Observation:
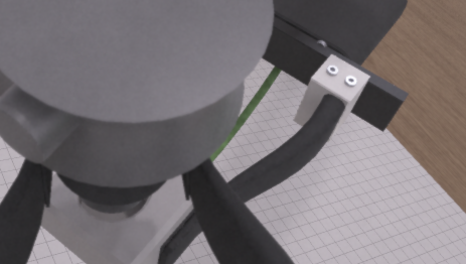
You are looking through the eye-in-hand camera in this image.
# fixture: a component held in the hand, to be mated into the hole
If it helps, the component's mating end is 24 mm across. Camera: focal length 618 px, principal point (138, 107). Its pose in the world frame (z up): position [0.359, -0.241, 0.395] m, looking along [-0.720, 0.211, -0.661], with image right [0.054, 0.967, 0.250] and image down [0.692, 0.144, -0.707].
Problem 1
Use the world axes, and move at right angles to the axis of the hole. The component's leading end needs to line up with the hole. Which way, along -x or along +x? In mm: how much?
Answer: 4 mm -x
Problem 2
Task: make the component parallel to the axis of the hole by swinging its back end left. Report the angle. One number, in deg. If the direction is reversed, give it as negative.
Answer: 2
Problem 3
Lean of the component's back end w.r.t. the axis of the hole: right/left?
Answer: right
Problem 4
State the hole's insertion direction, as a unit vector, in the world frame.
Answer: [-0.21, 0.23, -0.95]
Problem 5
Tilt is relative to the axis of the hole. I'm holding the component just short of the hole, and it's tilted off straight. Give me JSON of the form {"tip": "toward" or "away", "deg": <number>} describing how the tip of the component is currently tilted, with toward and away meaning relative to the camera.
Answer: {"tip": "away", "deg": 3}
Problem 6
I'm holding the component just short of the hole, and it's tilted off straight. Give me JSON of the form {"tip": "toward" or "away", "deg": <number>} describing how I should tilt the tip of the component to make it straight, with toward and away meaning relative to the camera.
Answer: {"tip": "toward", "deg": 3}
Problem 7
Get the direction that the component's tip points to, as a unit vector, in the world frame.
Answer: [-0.25, 0.19, -0.95]
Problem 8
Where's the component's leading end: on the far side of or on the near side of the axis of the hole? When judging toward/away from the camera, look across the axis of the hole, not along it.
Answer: near side
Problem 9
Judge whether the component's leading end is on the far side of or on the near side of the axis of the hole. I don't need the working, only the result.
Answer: near side
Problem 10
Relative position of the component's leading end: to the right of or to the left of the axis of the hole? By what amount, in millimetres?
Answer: 0 mm
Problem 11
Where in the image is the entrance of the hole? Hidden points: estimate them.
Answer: (112, 184)
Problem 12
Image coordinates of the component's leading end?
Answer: (111, 178)
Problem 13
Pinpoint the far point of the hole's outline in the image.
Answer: (112, 152)
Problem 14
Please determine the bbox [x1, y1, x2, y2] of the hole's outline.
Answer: [75, 152, 150, 219]
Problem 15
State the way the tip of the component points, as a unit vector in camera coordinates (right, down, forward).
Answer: [-0.07, 0.52, 0.85]
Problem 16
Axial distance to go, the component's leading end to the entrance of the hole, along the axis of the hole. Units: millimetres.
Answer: 12 mm
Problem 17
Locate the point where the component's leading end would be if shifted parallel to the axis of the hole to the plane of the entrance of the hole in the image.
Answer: (111, 196)
